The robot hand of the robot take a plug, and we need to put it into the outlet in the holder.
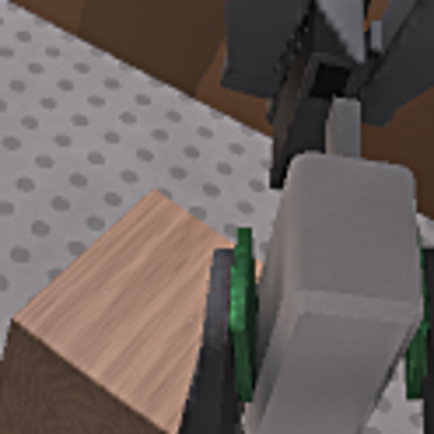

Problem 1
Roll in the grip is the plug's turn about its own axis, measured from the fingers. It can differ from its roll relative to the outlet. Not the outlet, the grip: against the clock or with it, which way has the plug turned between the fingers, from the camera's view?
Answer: with
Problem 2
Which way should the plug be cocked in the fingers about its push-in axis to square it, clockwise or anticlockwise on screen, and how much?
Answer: anticlockwise, 13°
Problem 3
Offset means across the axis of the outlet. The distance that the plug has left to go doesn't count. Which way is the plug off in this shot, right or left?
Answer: It's off to the right.
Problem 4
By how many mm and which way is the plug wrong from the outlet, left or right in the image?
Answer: 2.4 mm right
